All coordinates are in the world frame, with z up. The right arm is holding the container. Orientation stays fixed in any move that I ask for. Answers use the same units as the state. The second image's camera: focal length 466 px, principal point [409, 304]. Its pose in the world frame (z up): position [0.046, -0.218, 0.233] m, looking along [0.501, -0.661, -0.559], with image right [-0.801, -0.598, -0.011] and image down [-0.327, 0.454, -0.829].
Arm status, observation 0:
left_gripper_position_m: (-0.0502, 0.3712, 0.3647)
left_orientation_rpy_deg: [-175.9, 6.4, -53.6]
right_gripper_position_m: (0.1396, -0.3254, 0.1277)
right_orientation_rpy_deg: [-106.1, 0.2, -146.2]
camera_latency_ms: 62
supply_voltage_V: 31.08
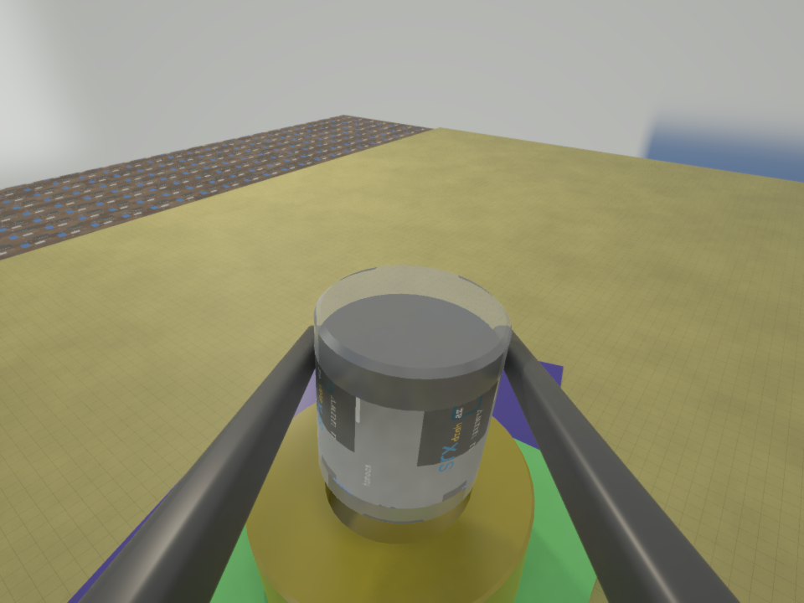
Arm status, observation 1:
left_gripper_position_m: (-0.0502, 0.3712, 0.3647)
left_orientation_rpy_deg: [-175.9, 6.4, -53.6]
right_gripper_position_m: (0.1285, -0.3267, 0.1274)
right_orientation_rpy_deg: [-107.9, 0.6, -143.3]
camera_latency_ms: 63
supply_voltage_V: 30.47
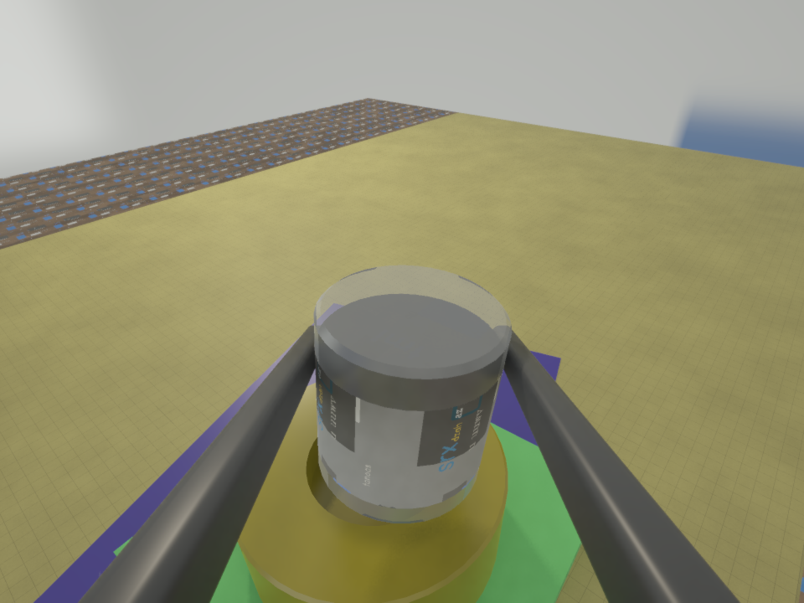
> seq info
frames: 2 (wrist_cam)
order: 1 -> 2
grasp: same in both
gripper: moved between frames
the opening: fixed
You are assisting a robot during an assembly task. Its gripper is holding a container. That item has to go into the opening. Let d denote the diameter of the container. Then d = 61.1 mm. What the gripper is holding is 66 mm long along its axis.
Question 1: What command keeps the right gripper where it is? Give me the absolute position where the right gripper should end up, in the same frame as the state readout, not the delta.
(0.1285, -0.3267, 0.1274)
